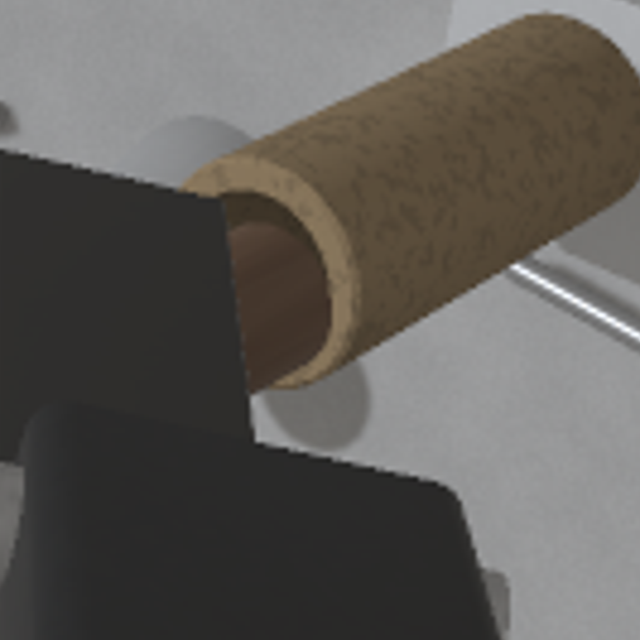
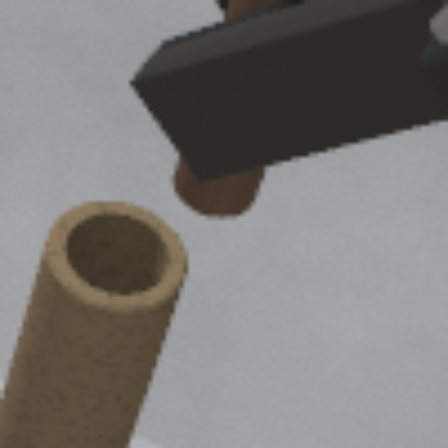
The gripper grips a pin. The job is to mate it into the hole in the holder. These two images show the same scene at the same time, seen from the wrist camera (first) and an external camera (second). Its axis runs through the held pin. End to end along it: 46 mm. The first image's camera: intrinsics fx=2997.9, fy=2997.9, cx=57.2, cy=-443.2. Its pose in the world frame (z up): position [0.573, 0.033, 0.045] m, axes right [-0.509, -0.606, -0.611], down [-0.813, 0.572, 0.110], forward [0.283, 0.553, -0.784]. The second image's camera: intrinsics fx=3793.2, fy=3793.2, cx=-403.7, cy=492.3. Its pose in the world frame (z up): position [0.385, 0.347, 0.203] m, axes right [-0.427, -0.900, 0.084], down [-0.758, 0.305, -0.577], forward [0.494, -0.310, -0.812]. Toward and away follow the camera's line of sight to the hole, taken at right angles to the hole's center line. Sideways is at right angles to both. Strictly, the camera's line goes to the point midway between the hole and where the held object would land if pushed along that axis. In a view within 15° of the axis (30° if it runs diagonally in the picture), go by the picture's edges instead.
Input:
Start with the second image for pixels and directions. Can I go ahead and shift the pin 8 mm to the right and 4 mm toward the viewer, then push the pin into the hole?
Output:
Not yet. That move goes the wrong way. Move the pin 8 mm to the left and 4 mm toward the viewer. Then slide it straight in.
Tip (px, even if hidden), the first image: [281, 290]
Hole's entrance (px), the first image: [255, 274]
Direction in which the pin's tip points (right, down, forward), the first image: [0.61, -0.11, 0.79]
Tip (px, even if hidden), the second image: [212, 193]
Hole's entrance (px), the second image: [117, 253]
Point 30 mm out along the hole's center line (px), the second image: [175, 68]
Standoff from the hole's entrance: 9 mm
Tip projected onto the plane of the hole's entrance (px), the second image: [194, 246]
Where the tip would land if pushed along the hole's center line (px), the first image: [359, 247]
